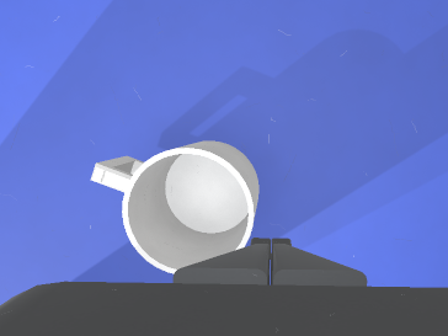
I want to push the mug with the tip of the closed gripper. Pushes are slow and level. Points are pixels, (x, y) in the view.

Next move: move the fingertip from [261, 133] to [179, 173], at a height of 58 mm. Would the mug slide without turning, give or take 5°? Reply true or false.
false
